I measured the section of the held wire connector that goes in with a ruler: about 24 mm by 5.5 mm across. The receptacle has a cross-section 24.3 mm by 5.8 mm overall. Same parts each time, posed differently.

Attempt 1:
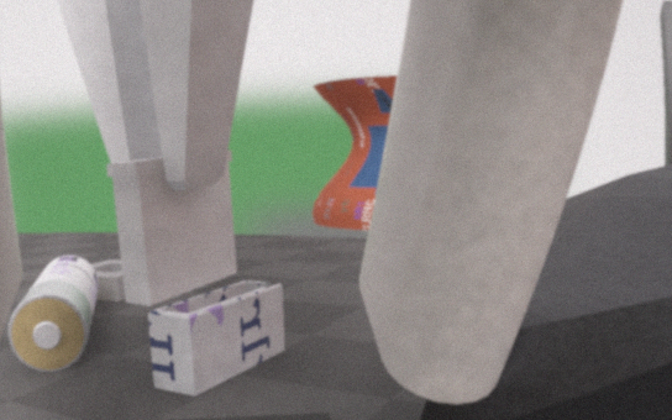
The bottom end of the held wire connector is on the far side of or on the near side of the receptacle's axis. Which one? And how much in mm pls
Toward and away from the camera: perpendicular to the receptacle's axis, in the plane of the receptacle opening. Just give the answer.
5.4 mm to the far side

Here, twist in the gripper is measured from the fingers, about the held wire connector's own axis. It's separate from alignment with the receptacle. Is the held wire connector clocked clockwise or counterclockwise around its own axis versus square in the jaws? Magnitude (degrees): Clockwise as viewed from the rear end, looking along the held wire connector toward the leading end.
0.0°

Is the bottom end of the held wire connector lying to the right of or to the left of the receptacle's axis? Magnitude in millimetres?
5.8 mm left
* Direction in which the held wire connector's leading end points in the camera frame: [0.07, 0.95, 0.30]

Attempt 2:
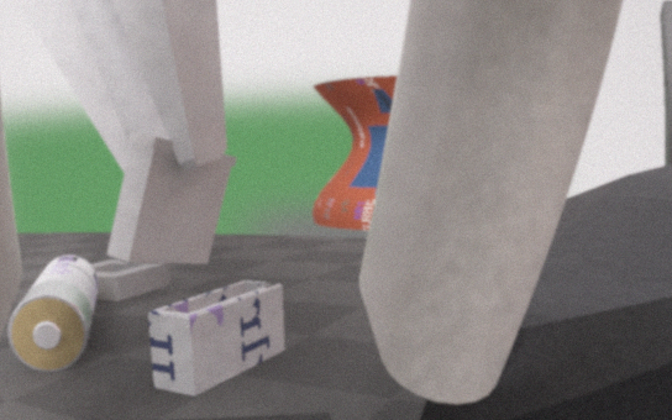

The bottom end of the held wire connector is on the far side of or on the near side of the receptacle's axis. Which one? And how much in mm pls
19.6 mm to the far side

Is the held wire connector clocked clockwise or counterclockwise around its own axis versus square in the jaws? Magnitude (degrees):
4.5° counterclockwise

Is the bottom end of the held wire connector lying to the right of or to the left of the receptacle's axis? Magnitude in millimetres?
10.3 mm left
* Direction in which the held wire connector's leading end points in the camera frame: [-0.24, 0.94, 0.25]

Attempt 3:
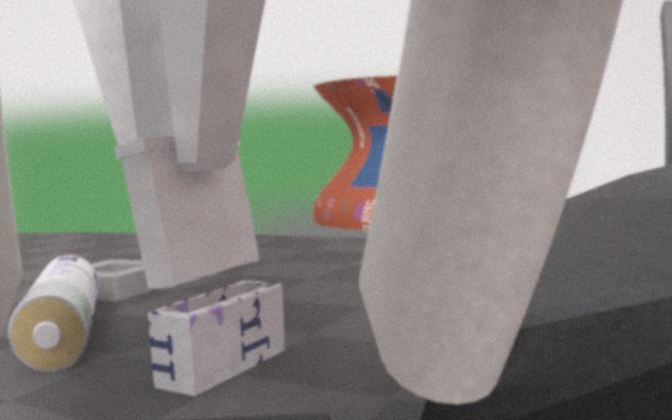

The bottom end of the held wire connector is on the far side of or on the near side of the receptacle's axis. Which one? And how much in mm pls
1.1 mm to the far side

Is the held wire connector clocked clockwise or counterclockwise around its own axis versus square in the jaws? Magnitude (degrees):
0.0°

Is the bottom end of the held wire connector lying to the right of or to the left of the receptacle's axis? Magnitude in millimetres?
1.7 mm left
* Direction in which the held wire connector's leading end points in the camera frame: [0.20, 0.96, 0.18]

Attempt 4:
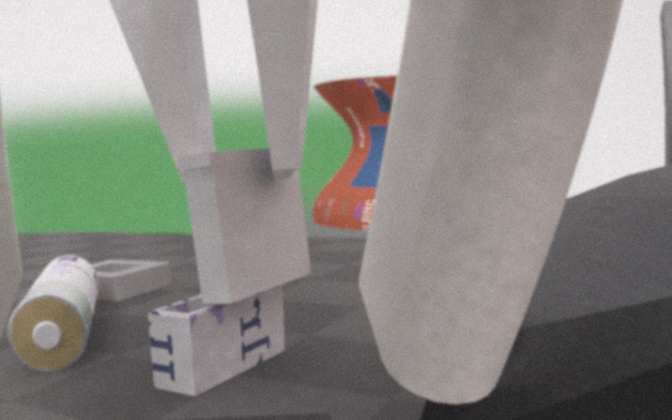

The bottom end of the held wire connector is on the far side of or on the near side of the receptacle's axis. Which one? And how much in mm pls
0.1 mm to the far side

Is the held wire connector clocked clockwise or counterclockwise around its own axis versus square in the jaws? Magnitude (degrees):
26.1° clockwise

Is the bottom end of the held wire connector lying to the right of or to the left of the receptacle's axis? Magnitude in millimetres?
6.9 mm right
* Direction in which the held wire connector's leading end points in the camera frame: [0.13, 0.96, 0.23]
